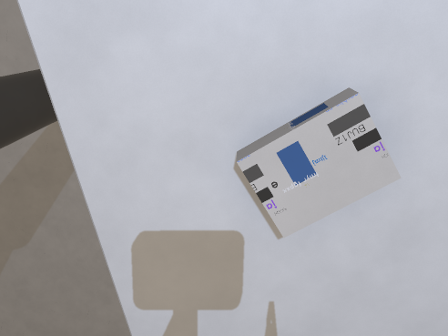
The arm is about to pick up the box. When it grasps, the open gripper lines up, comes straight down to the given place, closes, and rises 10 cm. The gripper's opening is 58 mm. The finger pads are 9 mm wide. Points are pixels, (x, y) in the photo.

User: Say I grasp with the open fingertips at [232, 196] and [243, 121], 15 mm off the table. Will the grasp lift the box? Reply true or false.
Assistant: false
